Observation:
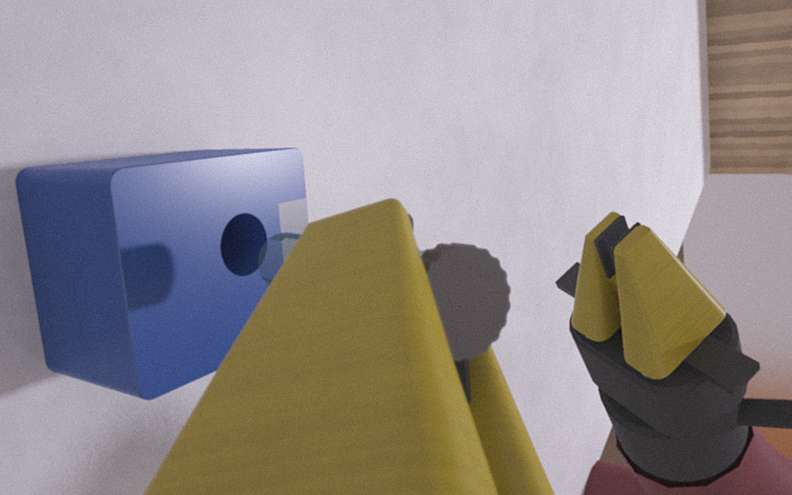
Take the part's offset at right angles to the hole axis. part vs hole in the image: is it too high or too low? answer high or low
low
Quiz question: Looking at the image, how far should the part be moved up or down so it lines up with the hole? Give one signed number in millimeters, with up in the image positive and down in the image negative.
+3.4 mm
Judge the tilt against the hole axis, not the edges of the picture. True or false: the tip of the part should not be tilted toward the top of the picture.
True
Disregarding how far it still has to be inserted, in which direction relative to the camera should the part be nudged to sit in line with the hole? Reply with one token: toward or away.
away
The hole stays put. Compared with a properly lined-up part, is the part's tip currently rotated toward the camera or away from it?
The tip is rotated 26° away from the camera.
